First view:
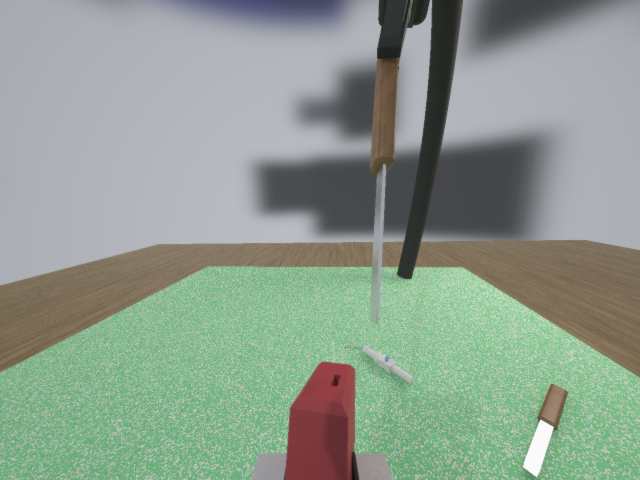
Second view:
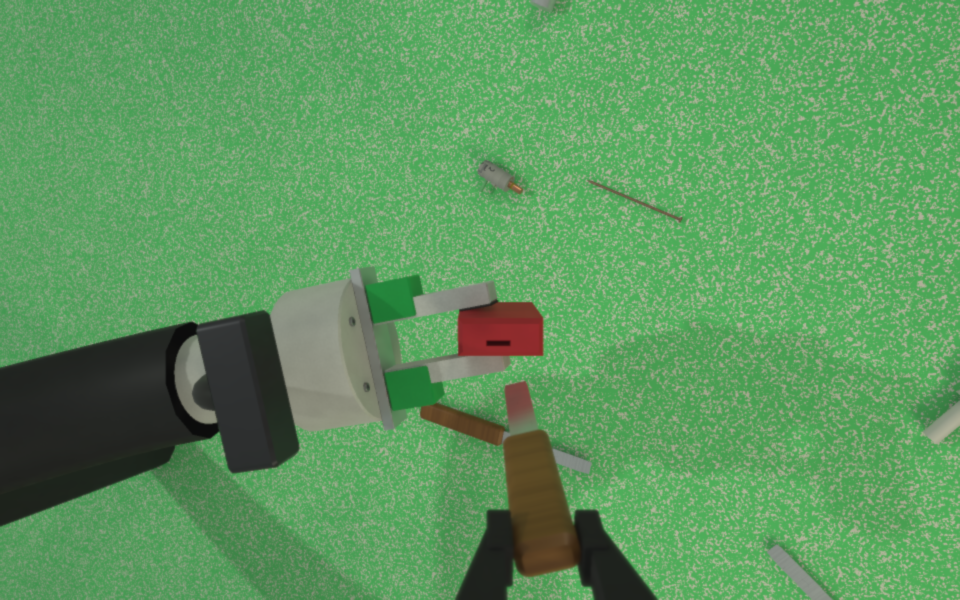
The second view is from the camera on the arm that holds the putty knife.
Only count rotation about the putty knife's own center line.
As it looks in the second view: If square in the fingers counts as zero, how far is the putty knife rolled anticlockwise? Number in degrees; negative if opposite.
13
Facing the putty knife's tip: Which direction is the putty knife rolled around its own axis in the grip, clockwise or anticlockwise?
Clockwise
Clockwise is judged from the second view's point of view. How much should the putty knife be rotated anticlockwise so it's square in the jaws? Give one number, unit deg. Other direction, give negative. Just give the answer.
-13
